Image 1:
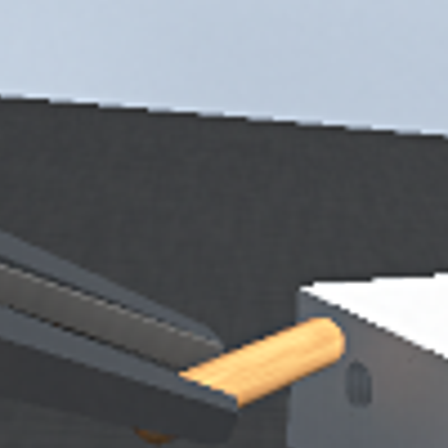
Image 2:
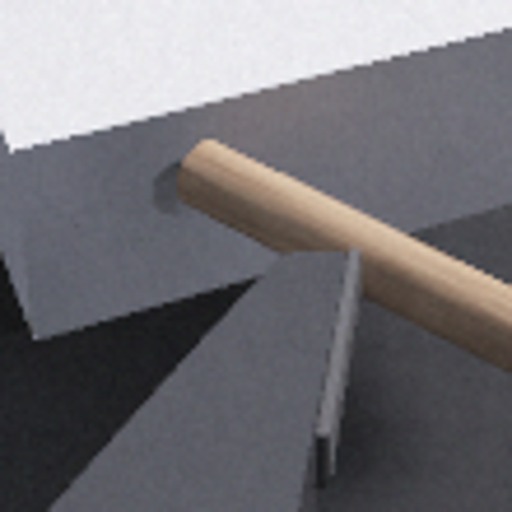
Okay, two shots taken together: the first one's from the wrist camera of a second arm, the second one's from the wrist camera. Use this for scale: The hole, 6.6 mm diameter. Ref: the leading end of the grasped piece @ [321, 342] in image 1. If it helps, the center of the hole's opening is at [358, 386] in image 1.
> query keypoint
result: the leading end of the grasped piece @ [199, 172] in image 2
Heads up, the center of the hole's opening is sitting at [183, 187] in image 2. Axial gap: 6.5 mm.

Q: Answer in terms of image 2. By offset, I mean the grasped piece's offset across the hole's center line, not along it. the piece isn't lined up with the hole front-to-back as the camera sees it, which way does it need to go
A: back, away from the camera

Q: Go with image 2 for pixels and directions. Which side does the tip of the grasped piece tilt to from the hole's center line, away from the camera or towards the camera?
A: towards

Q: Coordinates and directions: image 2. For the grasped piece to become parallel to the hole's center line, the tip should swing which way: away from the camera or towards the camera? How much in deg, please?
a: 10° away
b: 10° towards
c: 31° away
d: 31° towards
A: a
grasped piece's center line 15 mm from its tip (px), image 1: [264, 367]
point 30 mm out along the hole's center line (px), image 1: [156, 409]
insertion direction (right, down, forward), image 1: [0.81, -0.15, 0.56]
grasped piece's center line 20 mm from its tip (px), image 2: [370, 258]
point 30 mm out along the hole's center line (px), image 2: [292, 394]
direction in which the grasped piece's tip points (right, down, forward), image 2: [-0.81, -0.30, 0.50]
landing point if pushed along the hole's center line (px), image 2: [178, 133]
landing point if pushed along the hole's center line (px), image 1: [362, 338]

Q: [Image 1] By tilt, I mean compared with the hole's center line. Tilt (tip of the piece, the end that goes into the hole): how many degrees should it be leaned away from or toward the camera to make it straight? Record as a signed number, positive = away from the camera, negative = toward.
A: -28°

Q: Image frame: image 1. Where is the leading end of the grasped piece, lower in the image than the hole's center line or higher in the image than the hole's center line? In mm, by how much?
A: 6.1 mm higher
